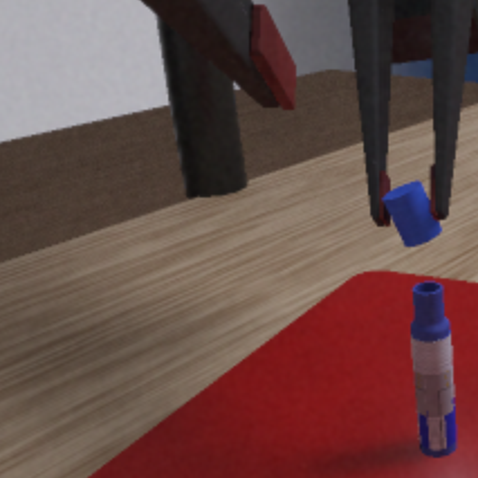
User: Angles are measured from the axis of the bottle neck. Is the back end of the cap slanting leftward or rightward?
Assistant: It slants leftward.
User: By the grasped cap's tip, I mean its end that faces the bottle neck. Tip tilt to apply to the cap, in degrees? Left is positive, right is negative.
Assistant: +20°
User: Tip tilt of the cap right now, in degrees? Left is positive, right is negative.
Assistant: -20°
